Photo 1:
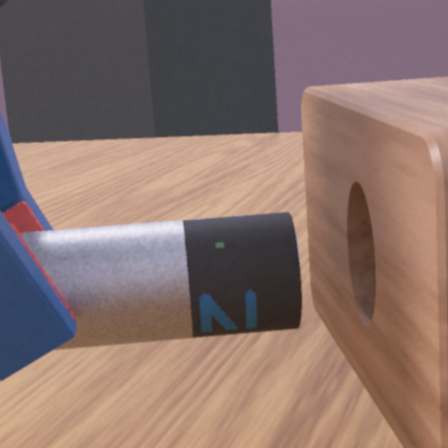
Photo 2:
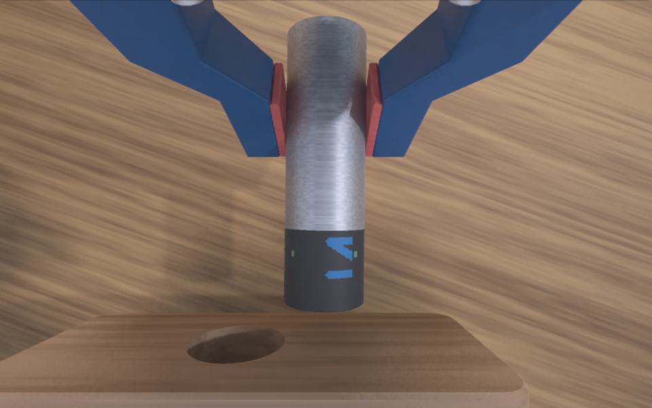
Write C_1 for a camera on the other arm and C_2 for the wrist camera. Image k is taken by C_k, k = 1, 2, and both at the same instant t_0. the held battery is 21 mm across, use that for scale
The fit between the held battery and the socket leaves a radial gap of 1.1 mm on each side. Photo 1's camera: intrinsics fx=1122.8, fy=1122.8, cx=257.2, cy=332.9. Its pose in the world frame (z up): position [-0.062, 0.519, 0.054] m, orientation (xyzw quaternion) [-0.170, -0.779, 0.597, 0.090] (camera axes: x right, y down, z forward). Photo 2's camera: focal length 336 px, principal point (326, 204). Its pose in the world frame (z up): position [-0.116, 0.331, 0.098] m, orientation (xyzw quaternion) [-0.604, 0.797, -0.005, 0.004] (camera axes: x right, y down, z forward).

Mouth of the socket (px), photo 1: (360, 253)
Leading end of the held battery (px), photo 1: (294, 270)
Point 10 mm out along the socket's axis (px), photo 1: (298, 259)
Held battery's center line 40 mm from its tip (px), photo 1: (69, 289)
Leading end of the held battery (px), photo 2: (323, 301)
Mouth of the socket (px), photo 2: (237, 341)
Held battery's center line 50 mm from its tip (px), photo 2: (326, 111)
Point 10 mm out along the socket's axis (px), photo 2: (237, 300)
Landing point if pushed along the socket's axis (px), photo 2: (323, 332)
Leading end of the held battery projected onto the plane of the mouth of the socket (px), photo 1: (339, 266)

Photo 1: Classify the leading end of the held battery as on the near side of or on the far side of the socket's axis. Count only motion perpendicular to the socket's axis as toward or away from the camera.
Far side

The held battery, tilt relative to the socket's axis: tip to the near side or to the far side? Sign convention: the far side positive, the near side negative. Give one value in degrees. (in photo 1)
-0.7

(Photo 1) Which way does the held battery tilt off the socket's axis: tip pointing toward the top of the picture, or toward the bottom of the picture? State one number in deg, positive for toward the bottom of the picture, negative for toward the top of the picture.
0.1

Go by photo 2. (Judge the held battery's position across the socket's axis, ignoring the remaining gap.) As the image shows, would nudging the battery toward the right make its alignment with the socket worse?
Yes

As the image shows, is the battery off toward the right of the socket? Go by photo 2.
Yes
